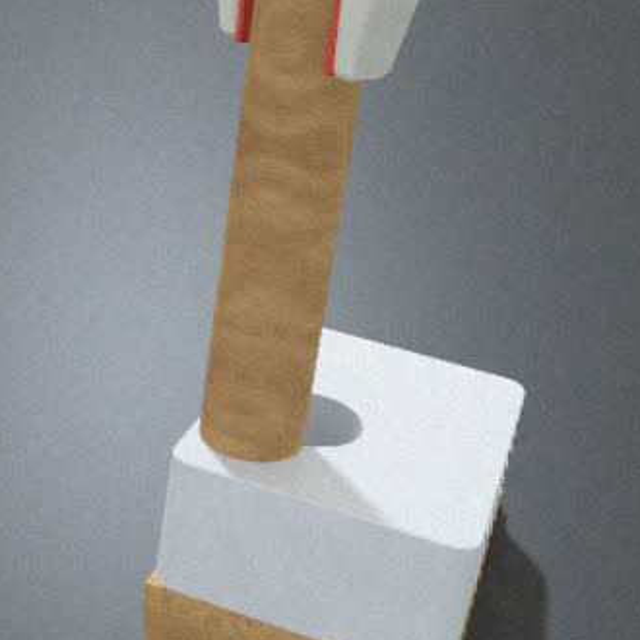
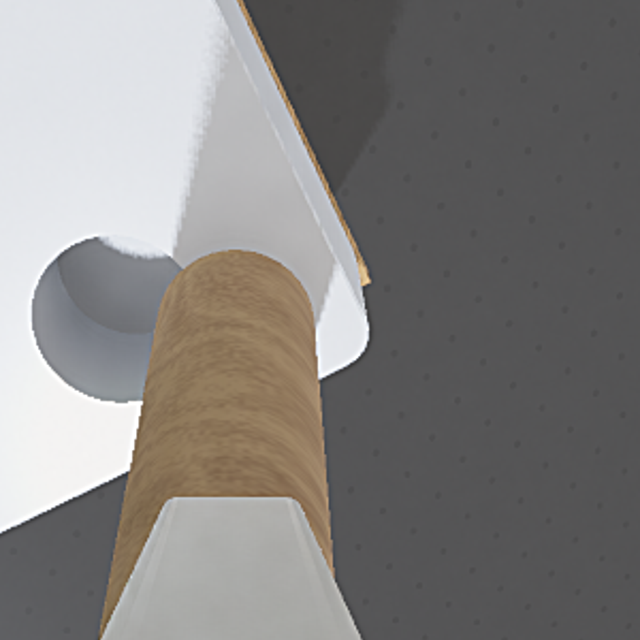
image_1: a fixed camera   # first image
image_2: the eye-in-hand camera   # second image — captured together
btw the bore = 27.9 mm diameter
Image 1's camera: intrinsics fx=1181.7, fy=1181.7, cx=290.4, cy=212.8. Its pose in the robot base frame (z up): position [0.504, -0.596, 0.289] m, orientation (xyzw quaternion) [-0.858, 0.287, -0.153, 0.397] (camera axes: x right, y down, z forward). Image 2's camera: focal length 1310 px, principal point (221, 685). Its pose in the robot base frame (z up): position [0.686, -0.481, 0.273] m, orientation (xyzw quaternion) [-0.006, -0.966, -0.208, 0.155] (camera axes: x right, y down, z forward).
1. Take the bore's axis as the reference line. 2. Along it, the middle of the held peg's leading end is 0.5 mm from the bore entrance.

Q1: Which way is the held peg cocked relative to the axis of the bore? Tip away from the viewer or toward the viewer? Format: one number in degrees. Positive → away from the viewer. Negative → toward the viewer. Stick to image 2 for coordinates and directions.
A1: -1.4
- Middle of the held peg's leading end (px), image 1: (251, 434)
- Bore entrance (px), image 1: (308, 418)
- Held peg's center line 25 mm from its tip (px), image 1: (265, 340)
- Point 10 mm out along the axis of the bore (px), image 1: (315, 383)
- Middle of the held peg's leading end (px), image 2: (235, 328)
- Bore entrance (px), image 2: (116, 322)
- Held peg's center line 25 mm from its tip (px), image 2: (232, 393)
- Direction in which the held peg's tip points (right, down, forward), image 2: [0.03, -0.60, 0.80]
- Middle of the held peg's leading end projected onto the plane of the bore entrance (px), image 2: (235, 327)
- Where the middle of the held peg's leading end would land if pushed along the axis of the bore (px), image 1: (251, 436)
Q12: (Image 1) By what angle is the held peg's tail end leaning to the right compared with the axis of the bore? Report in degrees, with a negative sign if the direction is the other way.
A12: -1.1
